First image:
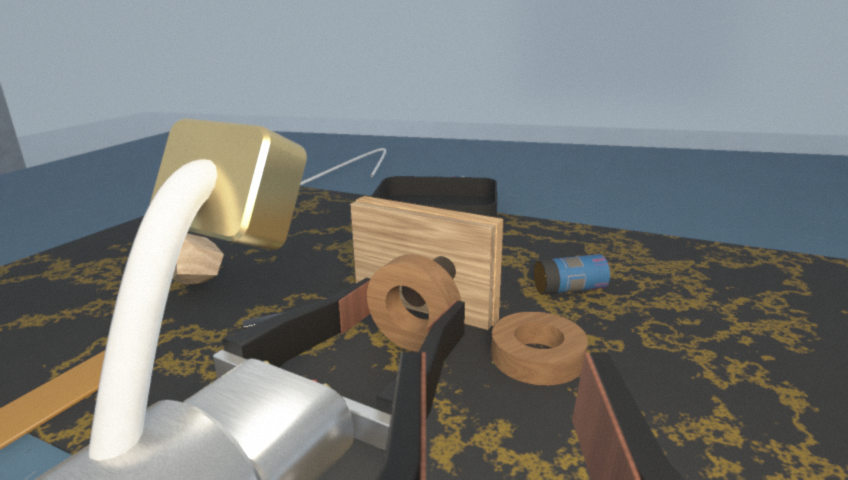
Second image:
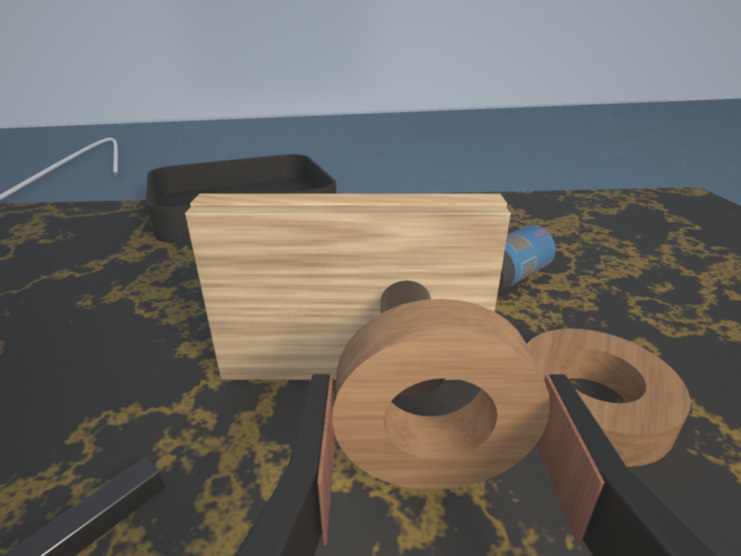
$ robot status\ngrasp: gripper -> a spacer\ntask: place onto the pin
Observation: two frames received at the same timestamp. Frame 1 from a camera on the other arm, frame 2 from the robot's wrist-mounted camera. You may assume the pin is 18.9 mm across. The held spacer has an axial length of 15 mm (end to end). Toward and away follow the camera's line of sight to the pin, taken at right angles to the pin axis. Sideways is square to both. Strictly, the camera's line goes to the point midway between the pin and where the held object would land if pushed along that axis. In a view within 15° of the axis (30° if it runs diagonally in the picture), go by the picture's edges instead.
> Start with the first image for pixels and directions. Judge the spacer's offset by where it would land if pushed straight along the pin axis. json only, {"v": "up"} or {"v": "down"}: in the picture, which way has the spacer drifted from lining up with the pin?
{"v": "down"}

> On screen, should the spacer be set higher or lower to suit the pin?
higher

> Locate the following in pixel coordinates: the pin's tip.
x=414, y=292

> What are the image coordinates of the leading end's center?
x=420, y=297

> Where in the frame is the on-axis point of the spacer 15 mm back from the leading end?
x=407, y=308

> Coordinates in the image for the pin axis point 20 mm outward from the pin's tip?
x=397, y=307

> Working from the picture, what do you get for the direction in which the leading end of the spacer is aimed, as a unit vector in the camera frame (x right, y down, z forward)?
[0.49, -0.34, 0.80]

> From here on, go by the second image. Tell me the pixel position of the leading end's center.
x=432, y=380

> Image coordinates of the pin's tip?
x=414, y=372

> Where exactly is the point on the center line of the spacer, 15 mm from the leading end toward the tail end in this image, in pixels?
x=439, y=419

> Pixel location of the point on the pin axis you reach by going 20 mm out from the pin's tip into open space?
x=421, y=426

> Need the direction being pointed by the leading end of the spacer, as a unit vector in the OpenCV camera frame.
[0.00, -0.50, 0.87]

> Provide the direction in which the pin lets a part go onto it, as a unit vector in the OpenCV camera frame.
[0.00, -0.49, 0.87]

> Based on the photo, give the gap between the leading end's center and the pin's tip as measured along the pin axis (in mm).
2 mm

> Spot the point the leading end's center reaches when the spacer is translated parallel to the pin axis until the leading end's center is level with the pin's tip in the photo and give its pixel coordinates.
x=432, y=375

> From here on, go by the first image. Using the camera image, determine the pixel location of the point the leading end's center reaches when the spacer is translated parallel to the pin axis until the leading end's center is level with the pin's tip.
x=421, y=296

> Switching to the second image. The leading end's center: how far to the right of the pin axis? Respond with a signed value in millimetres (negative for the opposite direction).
+5

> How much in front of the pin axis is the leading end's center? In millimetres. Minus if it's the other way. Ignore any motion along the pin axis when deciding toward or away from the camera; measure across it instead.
-2
